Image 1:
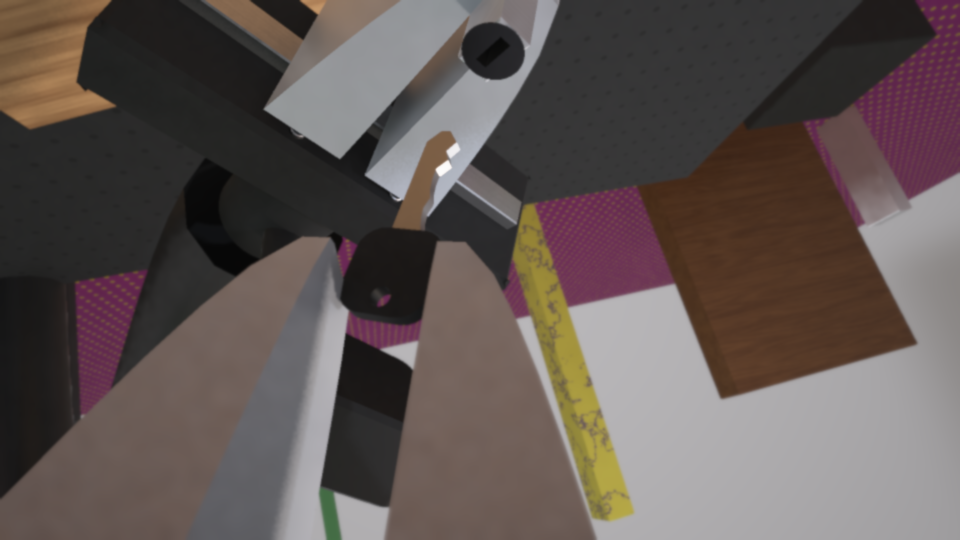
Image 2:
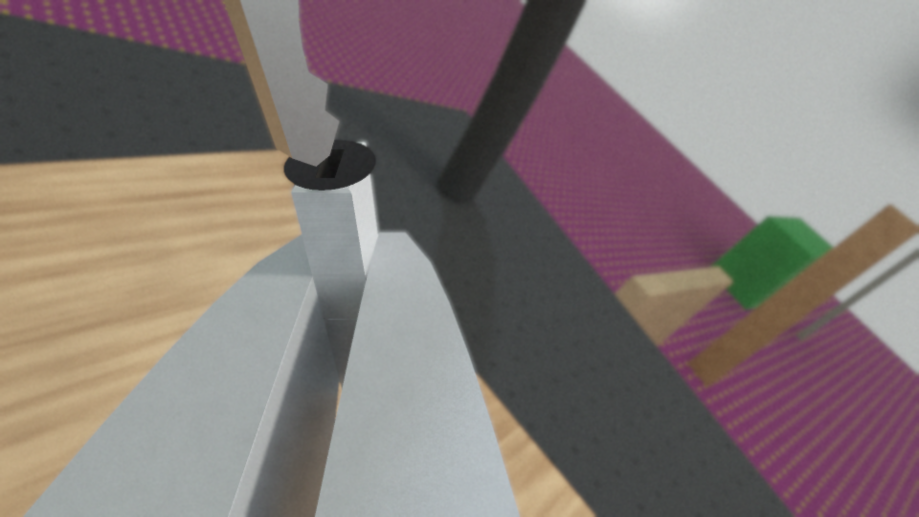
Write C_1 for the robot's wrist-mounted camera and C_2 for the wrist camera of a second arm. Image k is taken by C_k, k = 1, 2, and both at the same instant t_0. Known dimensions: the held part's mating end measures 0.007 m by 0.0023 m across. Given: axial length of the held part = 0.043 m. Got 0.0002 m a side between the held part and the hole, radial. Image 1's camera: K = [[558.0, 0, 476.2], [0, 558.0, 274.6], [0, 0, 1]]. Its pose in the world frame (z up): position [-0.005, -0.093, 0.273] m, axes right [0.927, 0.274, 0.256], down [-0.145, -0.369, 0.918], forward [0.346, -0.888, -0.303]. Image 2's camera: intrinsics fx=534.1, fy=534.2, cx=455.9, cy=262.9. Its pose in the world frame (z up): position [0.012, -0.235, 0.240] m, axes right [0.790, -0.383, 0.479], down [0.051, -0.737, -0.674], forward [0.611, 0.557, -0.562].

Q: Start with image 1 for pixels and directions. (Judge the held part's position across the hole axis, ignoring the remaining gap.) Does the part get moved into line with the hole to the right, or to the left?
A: right
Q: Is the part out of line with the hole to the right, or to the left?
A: left
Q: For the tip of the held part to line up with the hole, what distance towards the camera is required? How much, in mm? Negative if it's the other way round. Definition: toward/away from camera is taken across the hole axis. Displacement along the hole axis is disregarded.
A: +14.6
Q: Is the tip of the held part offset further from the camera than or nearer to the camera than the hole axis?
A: Further
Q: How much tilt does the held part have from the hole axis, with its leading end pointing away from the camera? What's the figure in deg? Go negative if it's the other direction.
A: -9
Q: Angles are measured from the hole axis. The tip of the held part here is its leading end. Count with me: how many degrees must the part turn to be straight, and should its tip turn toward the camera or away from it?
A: 9 degrees, away from the camera.
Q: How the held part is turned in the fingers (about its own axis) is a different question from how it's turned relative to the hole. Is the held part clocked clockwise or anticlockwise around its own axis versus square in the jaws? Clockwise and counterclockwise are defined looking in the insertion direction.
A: Anticlockwise
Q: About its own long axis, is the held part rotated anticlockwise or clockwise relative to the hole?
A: Clockwise
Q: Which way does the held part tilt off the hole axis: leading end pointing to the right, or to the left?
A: Right
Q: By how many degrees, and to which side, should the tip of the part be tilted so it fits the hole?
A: 5° to the left
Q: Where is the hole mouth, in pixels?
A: (492,52)
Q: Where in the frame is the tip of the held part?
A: (447,134)
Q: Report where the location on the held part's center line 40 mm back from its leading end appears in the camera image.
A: (383,302)
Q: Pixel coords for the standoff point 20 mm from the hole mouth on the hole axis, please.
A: (477,117)
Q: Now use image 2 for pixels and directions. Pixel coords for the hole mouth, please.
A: (330,163)
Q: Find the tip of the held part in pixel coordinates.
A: (315,156)
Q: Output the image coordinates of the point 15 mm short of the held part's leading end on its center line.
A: (277,23)
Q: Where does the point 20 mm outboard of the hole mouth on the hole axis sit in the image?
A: (302,15)
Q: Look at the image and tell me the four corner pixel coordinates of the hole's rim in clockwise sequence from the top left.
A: (326,149), (344,149), (334,178), (315,178)
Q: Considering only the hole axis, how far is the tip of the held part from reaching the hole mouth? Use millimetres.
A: 10.6 mm
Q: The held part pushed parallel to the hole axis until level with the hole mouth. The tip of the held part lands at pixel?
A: (331,232)
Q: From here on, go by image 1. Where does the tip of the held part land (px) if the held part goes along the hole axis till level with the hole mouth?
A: (456,102)
